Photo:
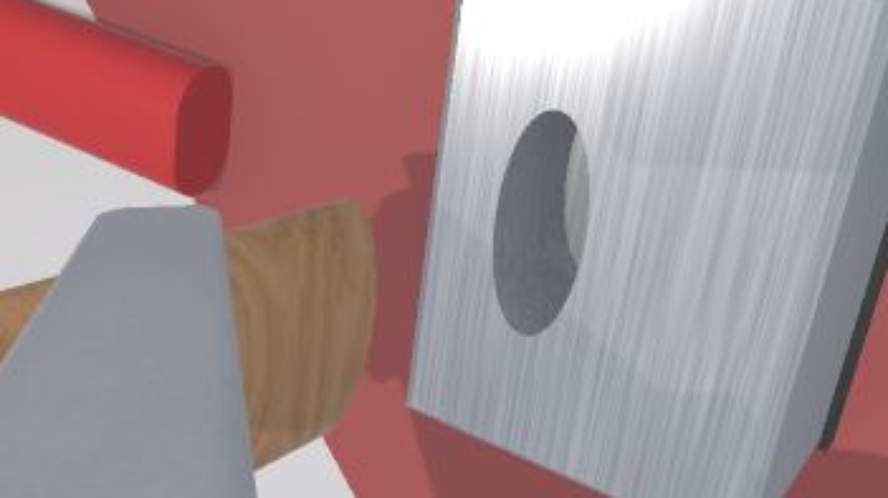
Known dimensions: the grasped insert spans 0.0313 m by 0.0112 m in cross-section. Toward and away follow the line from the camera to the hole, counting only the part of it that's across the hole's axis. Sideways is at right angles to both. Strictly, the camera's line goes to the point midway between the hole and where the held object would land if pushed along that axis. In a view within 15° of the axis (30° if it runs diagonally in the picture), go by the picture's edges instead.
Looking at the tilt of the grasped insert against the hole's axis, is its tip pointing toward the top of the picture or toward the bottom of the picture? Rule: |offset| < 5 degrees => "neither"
Down
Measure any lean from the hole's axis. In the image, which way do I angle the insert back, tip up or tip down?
Tip up
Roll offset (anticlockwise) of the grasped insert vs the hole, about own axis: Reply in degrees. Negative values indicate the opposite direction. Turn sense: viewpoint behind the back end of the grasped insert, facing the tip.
3
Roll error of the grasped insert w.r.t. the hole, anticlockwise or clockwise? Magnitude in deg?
3 degrees anticlockwise
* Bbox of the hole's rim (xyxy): [492, 110, 589, 335]
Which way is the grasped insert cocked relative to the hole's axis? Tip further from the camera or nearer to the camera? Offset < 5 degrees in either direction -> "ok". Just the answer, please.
Further
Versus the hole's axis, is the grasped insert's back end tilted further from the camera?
No
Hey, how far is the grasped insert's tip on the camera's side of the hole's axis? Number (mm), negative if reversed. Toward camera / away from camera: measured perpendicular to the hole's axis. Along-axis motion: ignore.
-14.1
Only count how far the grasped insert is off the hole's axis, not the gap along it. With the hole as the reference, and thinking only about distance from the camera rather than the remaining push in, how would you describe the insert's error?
Further from the camera than the target
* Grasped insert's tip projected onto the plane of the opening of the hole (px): (446, 243)
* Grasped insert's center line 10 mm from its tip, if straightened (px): (285, 352)
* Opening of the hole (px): (539, 227)
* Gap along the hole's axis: 27.8 mm
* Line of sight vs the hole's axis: 34 degrees
